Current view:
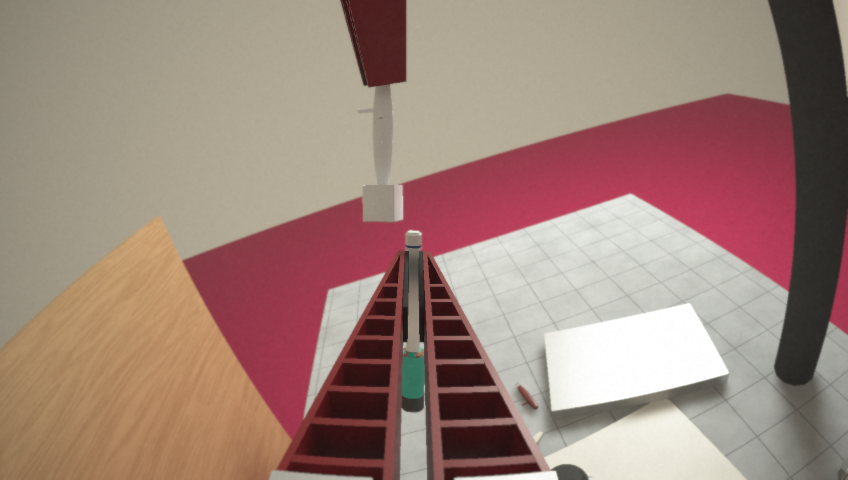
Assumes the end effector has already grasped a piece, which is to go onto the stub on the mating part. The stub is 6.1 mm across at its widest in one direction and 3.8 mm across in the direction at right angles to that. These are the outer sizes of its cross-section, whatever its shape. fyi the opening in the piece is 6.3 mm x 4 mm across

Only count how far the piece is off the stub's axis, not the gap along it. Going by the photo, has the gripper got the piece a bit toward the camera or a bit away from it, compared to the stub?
A bit away from the camera, 2.0 mm.
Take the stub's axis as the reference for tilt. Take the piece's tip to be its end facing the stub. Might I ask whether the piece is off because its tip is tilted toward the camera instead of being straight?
Yes
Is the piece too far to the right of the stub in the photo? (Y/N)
N
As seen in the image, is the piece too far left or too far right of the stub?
Too far left
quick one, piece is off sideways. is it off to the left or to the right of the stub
to the left
